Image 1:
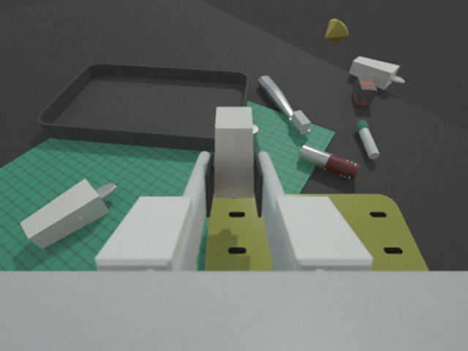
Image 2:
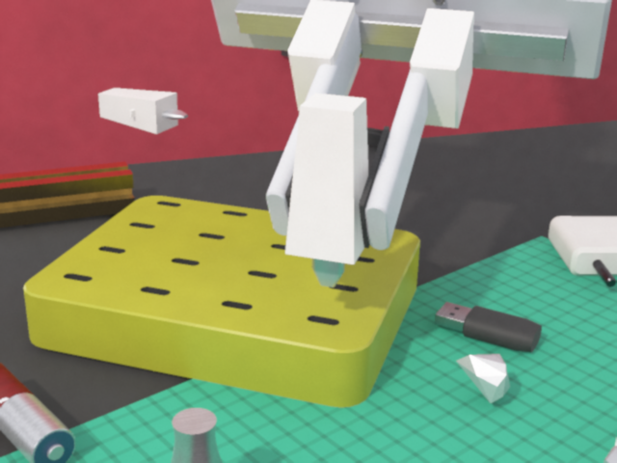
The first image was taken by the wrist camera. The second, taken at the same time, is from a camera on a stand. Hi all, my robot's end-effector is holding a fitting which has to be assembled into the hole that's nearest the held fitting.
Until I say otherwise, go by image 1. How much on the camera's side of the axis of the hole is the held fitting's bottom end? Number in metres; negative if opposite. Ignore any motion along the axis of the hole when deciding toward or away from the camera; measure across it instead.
-0.0030

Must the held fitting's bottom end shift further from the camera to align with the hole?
No

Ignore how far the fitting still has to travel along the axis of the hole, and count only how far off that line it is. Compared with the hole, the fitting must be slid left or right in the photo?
Right

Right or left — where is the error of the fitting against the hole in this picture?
Left

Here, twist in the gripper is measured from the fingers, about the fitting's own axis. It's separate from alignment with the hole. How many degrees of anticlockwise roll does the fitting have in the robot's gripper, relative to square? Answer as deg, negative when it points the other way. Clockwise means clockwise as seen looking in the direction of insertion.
0

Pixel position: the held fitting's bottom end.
(234, 197)

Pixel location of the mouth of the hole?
(236, 214)

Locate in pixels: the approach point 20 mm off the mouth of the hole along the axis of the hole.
(237, 197)

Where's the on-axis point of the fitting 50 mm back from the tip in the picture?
(234, 138)

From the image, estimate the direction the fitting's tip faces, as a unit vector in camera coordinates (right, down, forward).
[0.00, 0.65, 0.76]

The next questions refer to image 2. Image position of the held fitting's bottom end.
(327, 285)

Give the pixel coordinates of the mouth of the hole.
(323, 320)

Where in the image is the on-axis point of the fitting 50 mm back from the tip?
(332, 143)

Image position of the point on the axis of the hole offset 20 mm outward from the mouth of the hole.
(324, 268)

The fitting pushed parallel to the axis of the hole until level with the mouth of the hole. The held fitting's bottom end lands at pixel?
(326, 325)

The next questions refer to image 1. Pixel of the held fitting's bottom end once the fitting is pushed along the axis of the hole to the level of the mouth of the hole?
(234, 210)

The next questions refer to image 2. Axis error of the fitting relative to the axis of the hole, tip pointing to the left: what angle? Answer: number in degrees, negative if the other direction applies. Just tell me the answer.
0
